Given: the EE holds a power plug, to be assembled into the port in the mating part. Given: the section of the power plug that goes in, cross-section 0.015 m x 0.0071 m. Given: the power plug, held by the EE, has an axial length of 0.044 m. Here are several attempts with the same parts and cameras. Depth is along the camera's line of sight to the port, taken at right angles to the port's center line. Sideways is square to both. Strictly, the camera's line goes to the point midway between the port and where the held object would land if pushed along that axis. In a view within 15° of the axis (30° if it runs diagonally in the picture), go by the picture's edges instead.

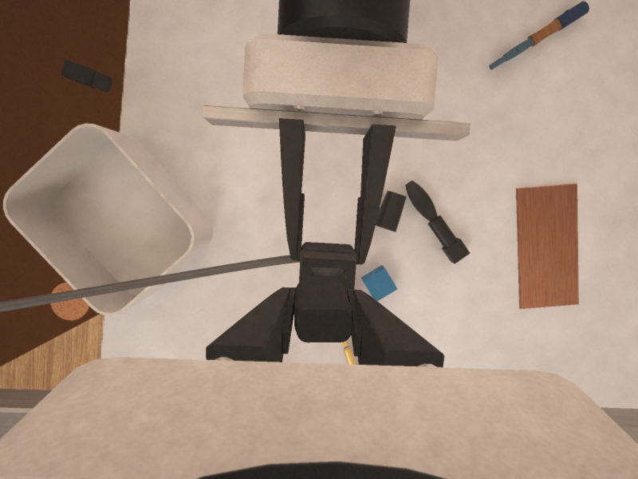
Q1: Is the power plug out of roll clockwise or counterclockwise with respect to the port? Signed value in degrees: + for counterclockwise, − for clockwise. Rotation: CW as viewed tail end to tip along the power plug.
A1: 3

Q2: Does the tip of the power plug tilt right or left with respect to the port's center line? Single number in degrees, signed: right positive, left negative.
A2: -2

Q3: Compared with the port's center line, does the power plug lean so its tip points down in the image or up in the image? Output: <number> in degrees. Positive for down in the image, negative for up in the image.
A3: 0
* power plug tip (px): (318, 284)
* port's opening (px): (328, 276)

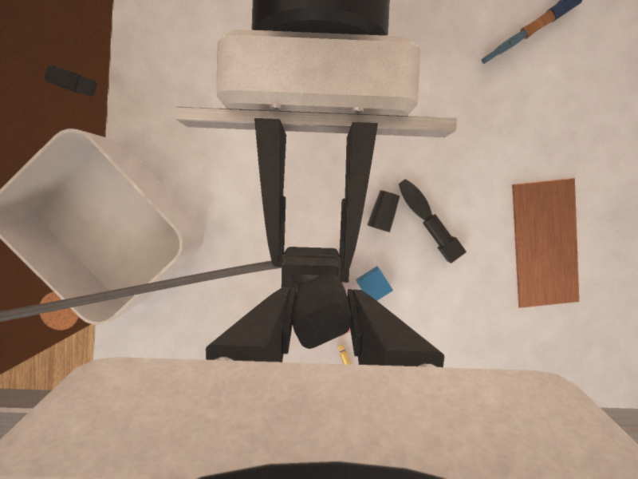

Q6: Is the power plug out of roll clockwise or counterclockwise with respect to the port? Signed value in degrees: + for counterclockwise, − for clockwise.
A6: 28

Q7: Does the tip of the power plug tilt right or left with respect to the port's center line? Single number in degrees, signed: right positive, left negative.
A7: 0

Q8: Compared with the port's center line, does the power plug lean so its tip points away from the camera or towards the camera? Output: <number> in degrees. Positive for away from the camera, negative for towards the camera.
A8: 0
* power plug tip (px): (321, 284)
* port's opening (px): (309, 283)

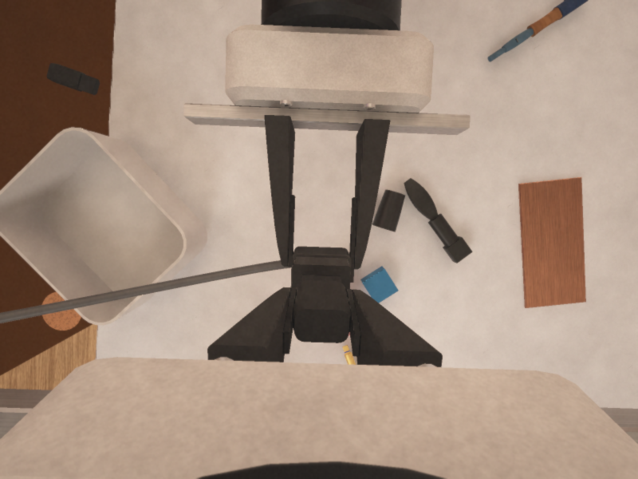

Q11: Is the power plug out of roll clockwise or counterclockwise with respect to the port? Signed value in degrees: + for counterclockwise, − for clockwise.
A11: 0

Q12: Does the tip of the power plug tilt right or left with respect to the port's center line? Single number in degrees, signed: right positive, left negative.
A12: 0

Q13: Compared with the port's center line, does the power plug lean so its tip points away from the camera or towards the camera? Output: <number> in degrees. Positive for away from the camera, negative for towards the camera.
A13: 0
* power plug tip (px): (321, 284)
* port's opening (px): (321, 283)

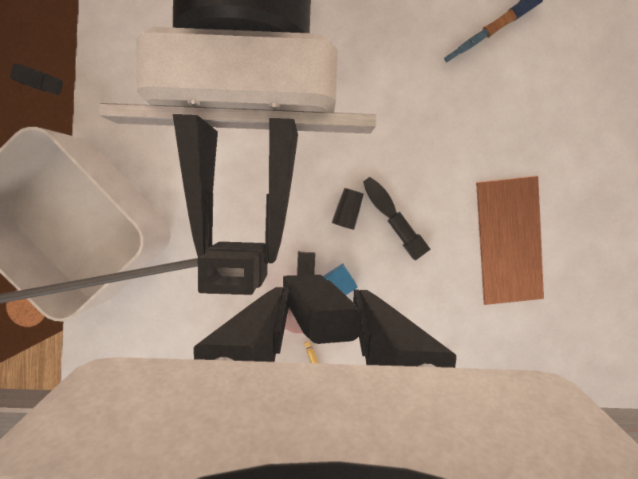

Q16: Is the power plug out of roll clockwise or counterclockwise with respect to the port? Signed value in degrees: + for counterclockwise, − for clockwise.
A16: 0

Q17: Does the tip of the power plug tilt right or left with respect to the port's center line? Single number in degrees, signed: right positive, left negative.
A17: -14
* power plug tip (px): (301, 283)
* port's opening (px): (225, 276)

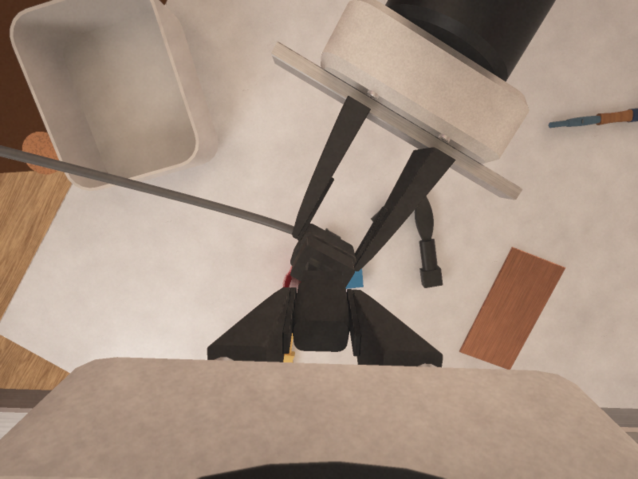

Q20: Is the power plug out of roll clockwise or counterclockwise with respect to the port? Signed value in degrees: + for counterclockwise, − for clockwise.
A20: 28

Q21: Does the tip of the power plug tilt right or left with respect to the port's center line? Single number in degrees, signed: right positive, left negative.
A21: 0

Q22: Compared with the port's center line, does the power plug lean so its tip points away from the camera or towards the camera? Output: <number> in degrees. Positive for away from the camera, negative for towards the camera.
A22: -1
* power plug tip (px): (322, 278)
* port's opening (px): (322, 273)

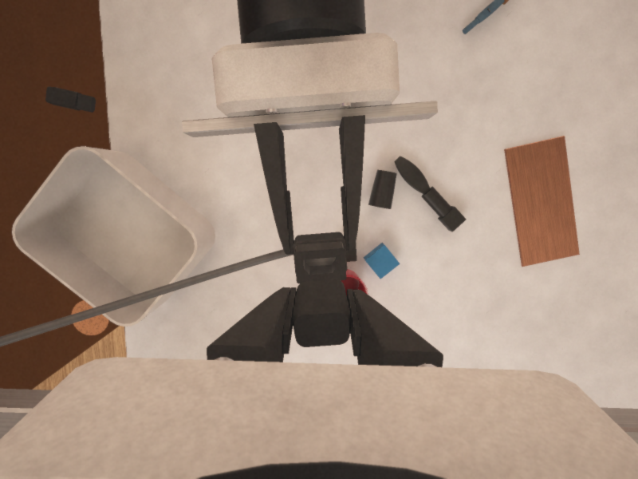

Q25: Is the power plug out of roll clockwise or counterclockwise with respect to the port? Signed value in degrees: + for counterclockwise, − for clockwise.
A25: 0

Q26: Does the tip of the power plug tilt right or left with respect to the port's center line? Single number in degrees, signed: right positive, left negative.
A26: 0

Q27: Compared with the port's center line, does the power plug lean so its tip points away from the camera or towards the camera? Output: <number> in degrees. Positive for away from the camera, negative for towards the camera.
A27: 0
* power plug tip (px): (320, 282)
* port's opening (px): (320, 266)

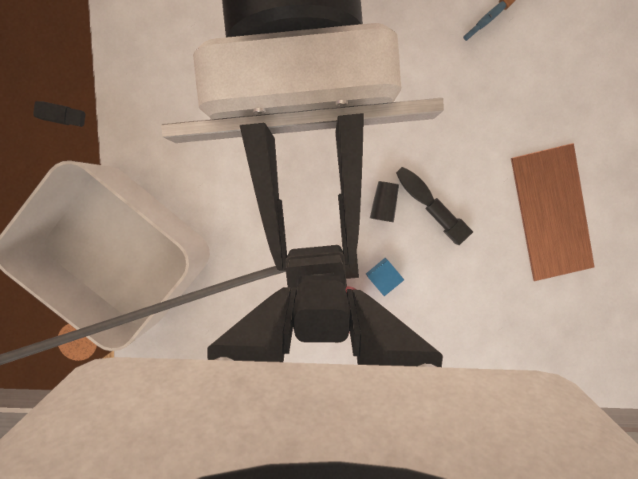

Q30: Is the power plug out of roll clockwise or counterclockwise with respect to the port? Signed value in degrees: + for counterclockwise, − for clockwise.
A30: -6

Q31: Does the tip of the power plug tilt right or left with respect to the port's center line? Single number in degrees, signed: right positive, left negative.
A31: 0

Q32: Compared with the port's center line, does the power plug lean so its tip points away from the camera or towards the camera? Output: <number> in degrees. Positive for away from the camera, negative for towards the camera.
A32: 0
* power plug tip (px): (321, 284)
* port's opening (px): (315, 283)

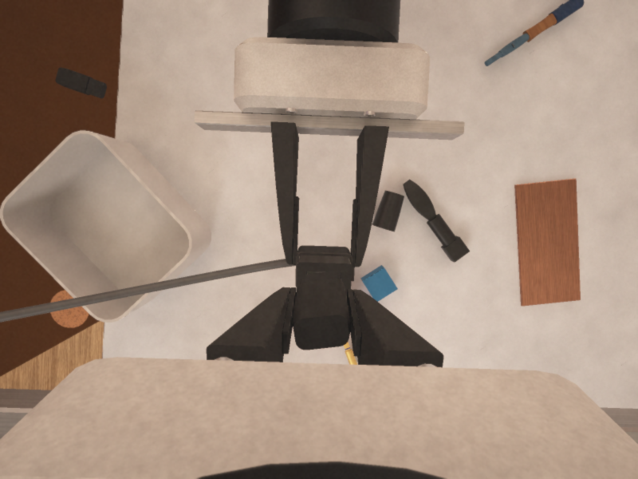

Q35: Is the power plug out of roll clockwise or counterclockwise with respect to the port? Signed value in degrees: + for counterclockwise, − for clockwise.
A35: 9

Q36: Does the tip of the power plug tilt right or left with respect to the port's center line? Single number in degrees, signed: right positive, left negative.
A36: 0

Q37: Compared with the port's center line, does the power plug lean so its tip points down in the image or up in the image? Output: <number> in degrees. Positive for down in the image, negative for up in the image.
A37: -4
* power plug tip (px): (321, 280)
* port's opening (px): (324, 280)
